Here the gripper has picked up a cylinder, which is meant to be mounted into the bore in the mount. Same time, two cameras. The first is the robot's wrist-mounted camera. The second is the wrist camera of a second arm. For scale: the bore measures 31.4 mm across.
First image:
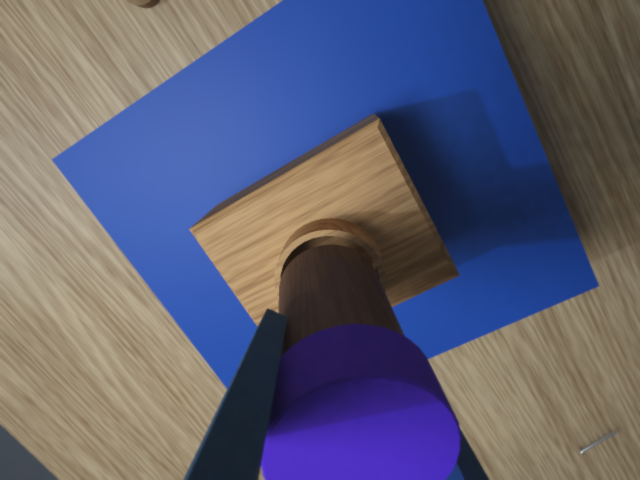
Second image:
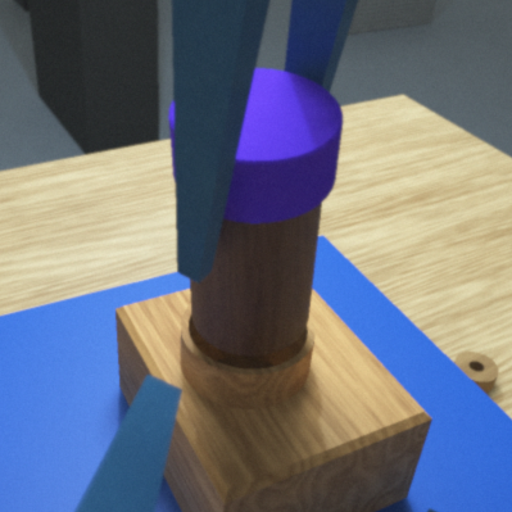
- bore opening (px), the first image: (329, 282)
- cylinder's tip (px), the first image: (329, 290)
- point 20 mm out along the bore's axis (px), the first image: (326, 314)
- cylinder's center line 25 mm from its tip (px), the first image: (339, 339)
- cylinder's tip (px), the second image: (250, 309)
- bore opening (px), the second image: (248, 326)
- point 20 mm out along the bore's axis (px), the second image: (253, 265)
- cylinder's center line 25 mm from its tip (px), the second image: (252, 237)
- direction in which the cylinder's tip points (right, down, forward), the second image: [-0.02, 0.72, 0.70]
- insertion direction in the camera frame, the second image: [-0.07, 0.81, 0.59]
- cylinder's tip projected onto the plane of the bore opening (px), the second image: (248, 326)
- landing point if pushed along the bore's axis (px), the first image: (329, 282)

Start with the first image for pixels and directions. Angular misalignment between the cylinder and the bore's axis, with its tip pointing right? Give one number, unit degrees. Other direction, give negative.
-8.1

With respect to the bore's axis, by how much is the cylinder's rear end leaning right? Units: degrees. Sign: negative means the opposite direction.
+8.1

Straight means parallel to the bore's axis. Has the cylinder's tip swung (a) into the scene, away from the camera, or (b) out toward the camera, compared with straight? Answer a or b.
b

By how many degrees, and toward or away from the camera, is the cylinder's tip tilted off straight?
1.8 degrees, toward the camera.

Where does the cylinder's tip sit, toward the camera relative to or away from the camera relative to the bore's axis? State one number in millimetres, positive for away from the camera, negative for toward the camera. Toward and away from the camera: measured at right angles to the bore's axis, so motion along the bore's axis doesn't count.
-0.2

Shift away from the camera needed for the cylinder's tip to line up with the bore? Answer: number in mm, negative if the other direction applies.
+0.2

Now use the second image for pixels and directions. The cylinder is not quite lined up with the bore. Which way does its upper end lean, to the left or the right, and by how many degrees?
To the left, 2.3°

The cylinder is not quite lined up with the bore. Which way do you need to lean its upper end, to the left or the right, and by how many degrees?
To the right, 2.3°
